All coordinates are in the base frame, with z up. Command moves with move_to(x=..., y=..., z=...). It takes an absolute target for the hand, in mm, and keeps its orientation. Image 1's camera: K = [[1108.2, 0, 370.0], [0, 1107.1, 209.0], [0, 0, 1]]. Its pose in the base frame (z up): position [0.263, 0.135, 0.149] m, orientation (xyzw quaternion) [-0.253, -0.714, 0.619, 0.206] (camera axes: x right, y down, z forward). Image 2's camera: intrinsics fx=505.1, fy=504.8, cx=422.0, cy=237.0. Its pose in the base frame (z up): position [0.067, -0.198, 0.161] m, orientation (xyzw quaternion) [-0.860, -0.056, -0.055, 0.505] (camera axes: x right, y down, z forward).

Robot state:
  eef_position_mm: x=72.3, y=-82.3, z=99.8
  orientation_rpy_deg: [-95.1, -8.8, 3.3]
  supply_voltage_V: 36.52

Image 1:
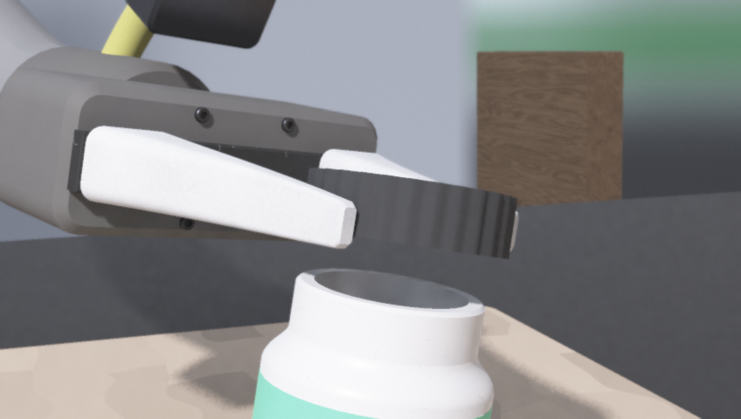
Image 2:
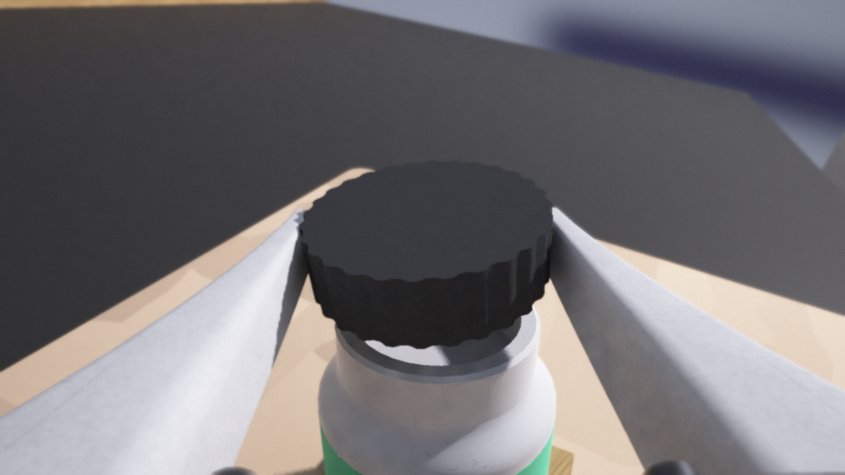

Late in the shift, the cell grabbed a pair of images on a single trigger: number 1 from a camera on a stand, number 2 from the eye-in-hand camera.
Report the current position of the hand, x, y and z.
x=72.3, y=-82.3, z=99.8
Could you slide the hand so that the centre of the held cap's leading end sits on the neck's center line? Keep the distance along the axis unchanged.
move_to(x=74.1, y=-82.4, z=100.1)
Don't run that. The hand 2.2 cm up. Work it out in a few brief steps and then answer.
Now at x=72.3, y=-82.3, z=99.8
Move by x=0.0, y=0.0, z=22.0
x: 72.3 + 0.0 = 72.3
y: -82.3 + 0.0 = -82.3
z: 99.8 + 22.0 = 121.8
Answer: move_to(x=72.3, y=-82.3, z=121.8)
